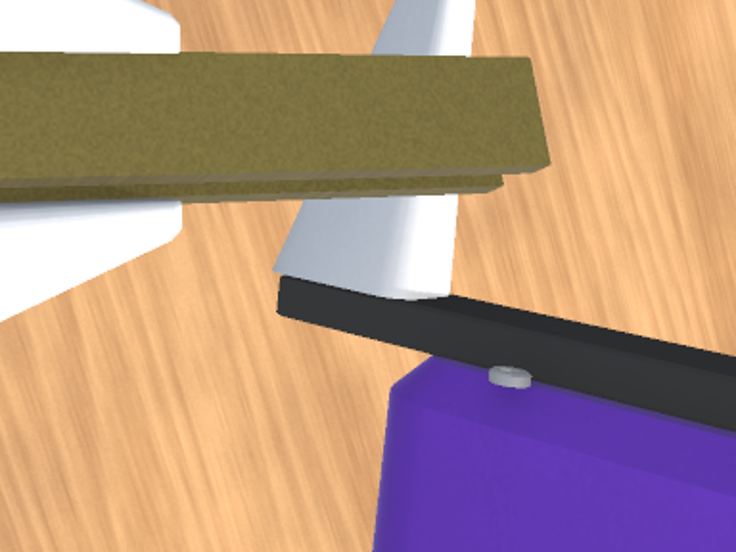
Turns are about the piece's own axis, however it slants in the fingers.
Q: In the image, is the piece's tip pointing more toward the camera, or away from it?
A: Away

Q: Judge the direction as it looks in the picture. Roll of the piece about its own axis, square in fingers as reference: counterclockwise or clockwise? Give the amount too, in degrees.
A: Counterclockwise, 16 degrees

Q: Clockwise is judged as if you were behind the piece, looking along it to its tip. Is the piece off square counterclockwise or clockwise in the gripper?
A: Counterclockwise

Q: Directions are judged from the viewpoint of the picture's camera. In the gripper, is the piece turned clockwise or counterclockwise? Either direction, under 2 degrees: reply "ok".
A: Counterclockwise
